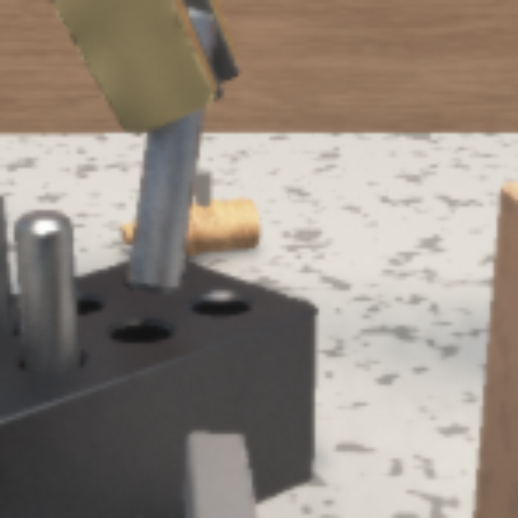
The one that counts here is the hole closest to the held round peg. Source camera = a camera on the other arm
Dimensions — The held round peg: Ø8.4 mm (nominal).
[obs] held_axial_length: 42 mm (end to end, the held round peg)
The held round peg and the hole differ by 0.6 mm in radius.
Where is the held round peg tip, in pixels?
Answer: x=152, y=291

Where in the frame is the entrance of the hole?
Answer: x=140, y=330

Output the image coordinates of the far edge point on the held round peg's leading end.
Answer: x=151, y=290

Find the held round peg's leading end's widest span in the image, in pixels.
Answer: 40 px

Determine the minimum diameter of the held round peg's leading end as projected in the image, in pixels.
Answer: 2 px

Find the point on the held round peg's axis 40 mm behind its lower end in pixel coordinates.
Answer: x=189, y=27

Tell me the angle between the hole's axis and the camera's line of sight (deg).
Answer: 69°

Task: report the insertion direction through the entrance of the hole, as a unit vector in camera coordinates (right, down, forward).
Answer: [0.03, 0.89, 0.46]

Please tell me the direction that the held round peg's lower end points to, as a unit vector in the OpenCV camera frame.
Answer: [-0.14, 0.97, 0.18]

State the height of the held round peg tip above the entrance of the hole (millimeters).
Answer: 6 mm

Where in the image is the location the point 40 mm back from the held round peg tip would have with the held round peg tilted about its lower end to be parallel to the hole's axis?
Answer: x=144, y=25

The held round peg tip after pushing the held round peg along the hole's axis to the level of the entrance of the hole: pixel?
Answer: x=153, y=326

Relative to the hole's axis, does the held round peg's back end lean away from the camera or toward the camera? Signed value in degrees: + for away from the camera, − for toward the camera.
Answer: 17

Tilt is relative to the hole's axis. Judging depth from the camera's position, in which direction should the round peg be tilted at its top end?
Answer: Toward the camera's position

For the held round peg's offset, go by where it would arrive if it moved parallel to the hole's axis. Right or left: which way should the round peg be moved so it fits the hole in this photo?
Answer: left

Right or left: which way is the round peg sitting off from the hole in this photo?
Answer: right

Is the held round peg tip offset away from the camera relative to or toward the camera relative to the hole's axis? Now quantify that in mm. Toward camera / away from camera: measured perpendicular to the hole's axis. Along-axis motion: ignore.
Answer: away, 2 mm
